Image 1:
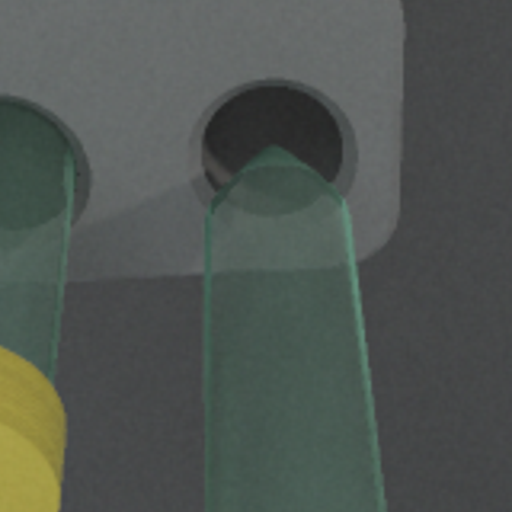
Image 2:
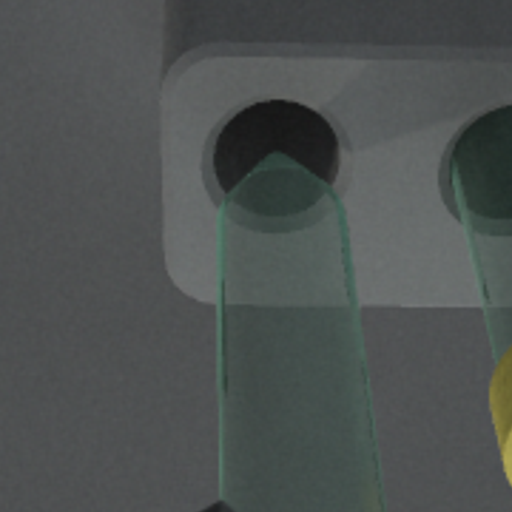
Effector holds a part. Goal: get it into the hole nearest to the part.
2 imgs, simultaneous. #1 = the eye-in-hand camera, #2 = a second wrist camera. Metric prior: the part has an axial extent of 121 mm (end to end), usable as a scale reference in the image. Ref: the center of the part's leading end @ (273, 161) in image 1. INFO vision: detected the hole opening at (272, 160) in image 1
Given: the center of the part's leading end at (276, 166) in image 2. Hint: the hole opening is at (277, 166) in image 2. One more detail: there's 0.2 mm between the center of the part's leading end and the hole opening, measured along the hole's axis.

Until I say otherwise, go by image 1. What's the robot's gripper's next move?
It's lined up and straight, so guide it straight in.
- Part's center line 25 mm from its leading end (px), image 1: (279, 262)
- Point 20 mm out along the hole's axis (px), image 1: (277, 239)
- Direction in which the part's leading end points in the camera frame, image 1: [-0.03, -0.74, 0.67]
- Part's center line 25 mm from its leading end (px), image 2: (283, 255)
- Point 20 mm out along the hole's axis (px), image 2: (282, 236)
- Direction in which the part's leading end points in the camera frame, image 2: [-0.04, -0.74, 0.67]
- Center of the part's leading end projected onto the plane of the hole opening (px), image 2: (276, 166)
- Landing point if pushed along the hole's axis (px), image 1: (273, 161)
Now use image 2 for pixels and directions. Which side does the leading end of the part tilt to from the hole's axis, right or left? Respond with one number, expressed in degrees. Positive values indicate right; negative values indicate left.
0
